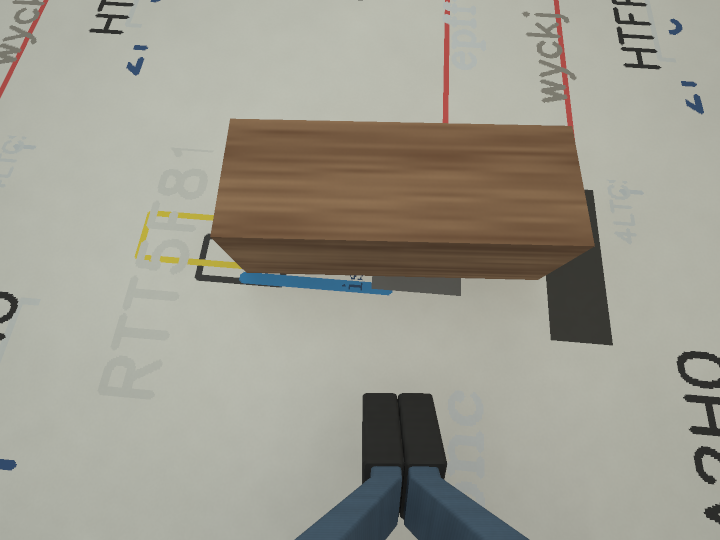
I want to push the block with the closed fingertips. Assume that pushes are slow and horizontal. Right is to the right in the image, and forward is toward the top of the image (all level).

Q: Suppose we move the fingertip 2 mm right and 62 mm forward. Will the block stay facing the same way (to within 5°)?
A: Yes.

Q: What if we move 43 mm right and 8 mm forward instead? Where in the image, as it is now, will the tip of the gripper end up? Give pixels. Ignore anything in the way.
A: [543, 390]

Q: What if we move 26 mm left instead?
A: [303, 421]
